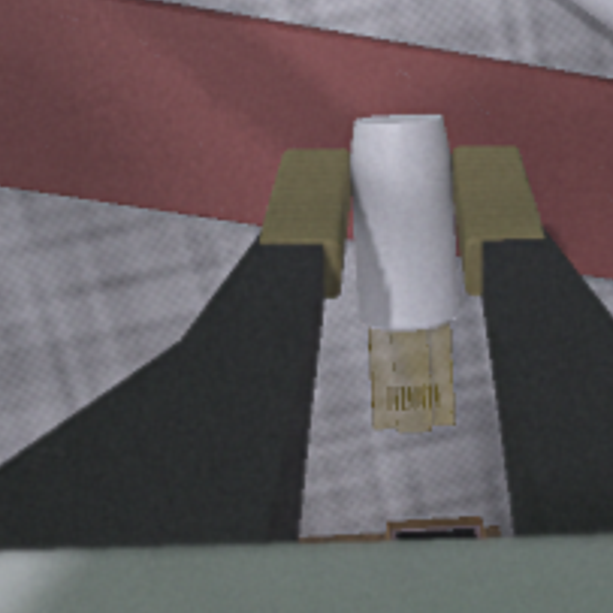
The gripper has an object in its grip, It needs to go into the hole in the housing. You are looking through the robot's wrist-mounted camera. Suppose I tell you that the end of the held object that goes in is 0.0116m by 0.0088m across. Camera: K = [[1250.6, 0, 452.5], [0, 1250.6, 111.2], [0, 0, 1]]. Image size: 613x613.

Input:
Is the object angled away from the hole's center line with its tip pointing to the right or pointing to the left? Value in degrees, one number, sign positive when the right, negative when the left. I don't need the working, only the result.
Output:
2
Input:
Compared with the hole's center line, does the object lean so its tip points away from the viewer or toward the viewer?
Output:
Toward
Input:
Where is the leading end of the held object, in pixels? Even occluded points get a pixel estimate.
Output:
(414, 420)
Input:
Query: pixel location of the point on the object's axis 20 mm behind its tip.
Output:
(407, 284)
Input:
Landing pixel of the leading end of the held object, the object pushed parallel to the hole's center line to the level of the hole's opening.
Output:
(416, 540)
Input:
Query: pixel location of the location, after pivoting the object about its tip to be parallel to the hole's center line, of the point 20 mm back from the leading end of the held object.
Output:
(411, 290)
